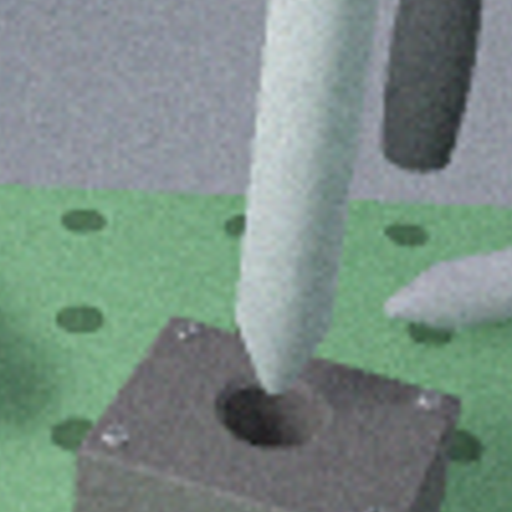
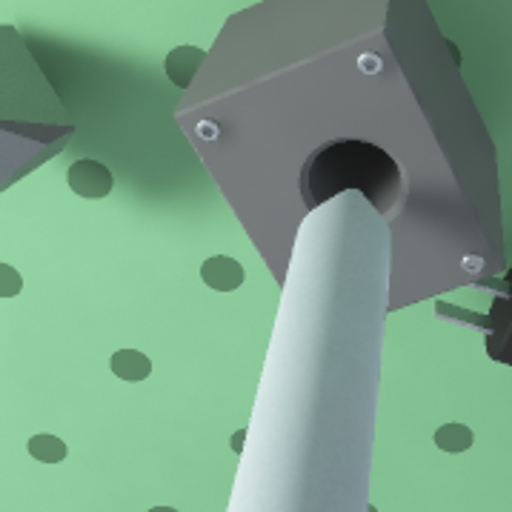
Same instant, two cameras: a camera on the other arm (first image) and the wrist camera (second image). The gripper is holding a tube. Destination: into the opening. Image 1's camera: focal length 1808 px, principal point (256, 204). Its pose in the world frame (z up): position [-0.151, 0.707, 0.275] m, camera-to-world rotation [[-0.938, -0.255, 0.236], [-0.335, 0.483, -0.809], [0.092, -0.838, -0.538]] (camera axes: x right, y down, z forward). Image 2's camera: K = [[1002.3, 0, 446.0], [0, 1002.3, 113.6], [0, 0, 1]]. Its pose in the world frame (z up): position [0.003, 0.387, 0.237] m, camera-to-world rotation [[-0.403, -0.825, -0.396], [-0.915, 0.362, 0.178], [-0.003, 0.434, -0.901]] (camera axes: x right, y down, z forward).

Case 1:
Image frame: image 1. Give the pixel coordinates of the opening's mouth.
(272, 410)

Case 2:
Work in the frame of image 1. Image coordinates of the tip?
(275, 387)

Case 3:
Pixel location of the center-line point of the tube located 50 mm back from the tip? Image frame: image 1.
(303, 162)

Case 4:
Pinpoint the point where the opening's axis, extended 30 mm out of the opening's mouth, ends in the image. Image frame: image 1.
(289, 281)

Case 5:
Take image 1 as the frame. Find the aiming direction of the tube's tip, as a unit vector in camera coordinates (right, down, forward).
[-0.09, 0.84, 0.54]

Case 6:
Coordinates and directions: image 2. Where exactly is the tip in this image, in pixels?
(352, 197)

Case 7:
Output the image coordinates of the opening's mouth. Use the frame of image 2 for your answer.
(354, 185)

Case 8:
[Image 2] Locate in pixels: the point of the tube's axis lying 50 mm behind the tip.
(324, 361)

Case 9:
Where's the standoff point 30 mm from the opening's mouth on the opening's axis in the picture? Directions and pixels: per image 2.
(339, 269)

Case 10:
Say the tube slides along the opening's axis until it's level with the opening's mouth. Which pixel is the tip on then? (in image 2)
(354, 184)

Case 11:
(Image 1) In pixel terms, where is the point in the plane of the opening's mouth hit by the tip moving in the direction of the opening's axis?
(272, 409)
